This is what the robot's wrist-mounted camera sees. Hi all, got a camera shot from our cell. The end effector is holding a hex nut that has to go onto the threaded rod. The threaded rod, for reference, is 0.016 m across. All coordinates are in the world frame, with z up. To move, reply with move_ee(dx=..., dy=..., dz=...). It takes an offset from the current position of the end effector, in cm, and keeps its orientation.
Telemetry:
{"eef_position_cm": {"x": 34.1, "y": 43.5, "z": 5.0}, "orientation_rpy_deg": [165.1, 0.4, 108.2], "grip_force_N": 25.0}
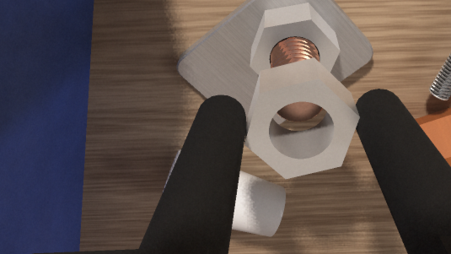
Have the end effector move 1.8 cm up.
move_ee(dx=0.0, dy=0.0, dz=1.8)

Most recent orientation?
[165.1, 0.4, 108.2]

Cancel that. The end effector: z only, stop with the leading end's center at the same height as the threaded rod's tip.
move_ee(dx=0.0, dy=0.0, dz=-0.2)
